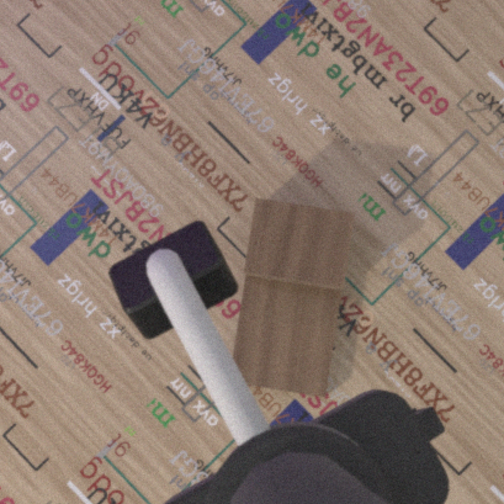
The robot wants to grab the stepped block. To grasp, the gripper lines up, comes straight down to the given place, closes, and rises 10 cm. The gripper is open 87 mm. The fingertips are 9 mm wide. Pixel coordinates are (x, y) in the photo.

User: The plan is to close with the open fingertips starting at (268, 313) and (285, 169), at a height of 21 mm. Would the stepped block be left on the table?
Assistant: No
